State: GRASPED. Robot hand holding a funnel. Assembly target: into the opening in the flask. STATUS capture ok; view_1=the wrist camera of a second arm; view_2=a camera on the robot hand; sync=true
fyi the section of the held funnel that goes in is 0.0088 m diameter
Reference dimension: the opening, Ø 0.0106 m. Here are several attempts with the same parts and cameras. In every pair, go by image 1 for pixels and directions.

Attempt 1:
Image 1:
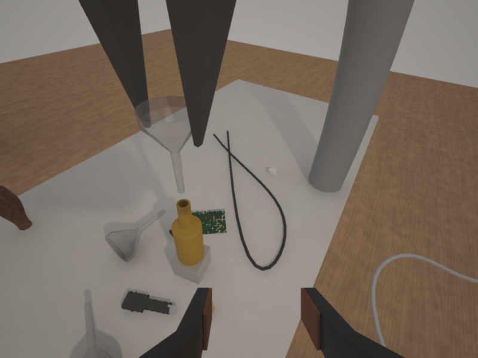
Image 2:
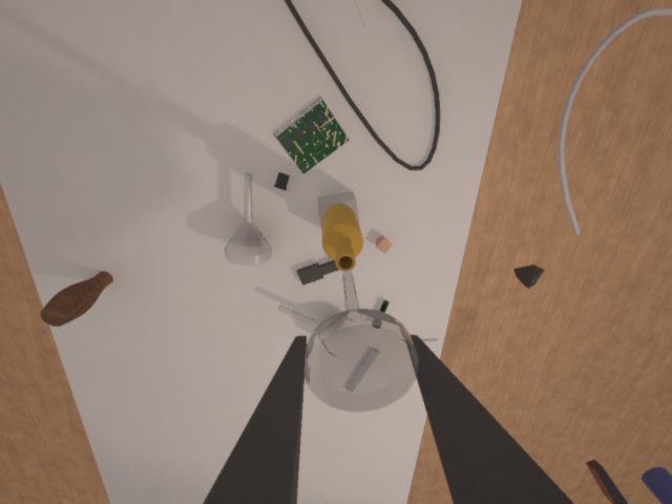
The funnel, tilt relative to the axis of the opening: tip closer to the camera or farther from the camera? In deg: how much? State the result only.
0°
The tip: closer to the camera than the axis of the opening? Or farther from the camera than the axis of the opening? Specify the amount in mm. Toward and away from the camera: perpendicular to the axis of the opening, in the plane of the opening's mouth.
0 mm
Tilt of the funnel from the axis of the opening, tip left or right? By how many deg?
0°
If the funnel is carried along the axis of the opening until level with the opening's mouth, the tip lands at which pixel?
(183, 203)
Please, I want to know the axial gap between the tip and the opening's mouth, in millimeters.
19 mm

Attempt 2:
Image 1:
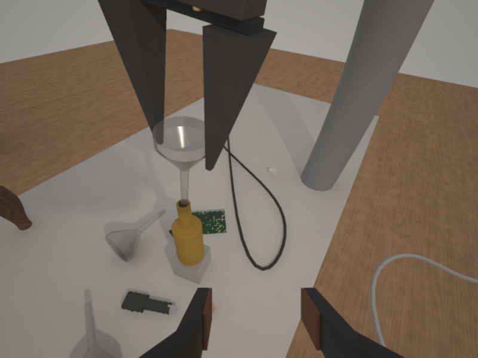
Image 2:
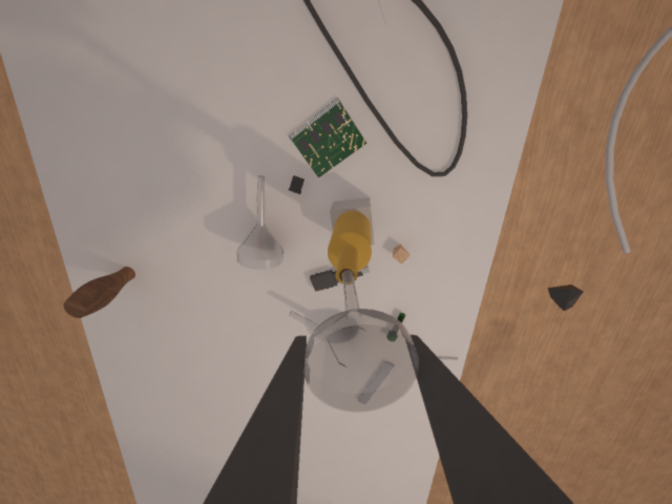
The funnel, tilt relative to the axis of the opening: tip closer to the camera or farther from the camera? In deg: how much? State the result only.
Farther, 5°
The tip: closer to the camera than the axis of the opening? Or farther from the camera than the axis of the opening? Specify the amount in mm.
Farther, 1 mm
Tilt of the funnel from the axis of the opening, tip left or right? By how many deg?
Left, 5°
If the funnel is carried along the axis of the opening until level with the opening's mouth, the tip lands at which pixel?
(184, 203)
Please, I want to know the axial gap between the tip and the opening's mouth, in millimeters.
1 mm

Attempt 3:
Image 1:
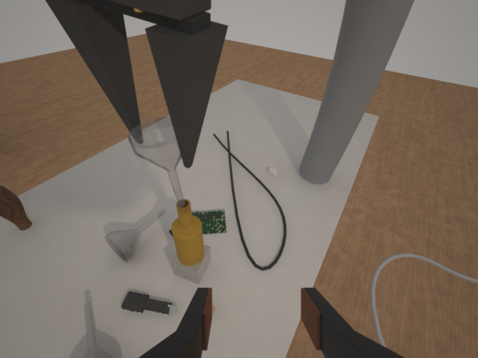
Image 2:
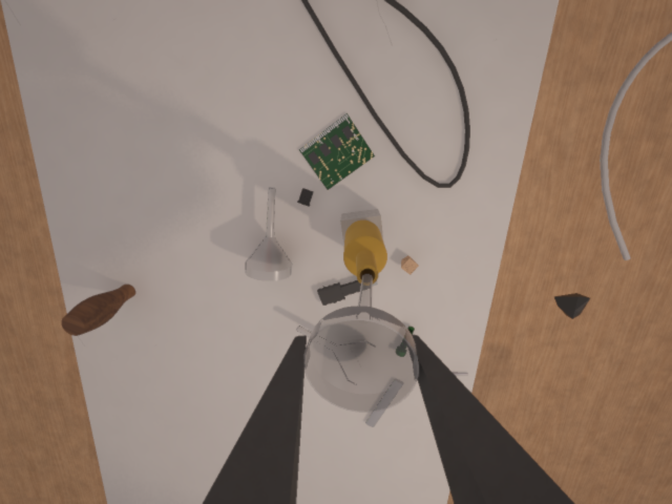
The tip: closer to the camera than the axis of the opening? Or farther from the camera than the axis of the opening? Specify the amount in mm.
Closer, 1 mm
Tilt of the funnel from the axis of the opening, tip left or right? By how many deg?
Right, 5°
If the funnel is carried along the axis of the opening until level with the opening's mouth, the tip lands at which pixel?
(182, 204)
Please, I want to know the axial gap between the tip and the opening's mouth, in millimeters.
0 mm
